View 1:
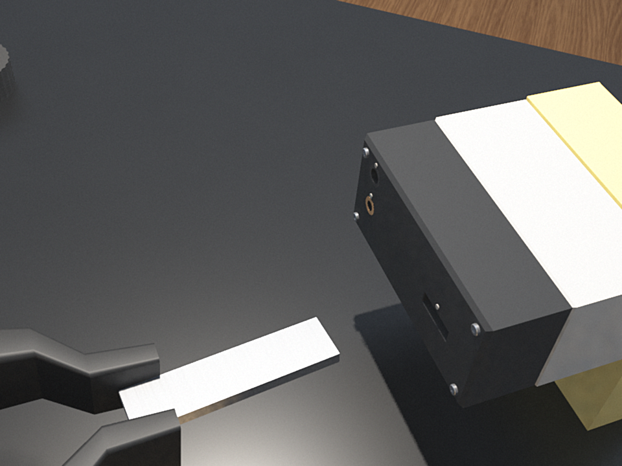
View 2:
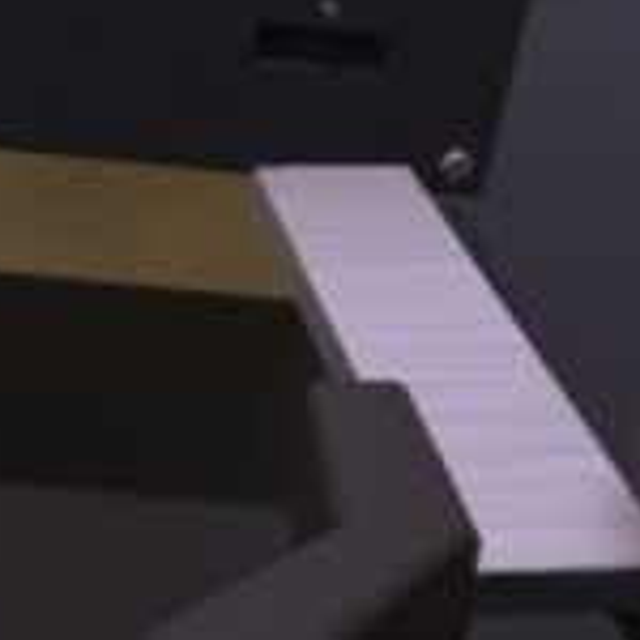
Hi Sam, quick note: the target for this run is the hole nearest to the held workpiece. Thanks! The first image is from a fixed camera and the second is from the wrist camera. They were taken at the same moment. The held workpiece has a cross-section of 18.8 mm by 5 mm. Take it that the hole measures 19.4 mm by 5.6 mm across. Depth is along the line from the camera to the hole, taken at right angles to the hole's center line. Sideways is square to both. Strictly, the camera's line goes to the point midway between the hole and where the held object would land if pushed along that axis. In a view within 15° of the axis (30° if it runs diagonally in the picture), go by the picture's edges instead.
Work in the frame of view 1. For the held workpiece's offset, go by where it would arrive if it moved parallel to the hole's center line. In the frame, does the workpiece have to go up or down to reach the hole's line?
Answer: It has to go down in the frame.
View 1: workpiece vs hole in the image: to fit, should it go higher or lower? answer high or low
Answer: low
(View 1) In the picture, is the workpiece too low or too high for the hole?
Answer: It's too high in the picture.
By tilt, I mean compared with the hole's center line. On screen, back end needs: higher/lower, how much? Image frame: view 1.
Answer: Higher, 5°
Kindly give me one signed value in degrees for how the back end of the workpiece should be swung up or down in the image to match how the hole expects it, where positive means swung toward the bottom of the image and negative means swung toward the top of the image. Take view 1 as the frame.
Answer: -5°
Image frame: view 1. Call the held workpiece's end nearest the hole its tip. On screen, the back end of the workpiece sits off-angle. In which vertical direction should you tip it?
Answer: Up
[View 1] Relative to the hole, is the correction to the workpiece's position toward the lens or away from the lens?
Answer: Toward the lens
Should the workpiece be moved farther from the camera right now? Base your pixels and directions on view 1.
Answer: No
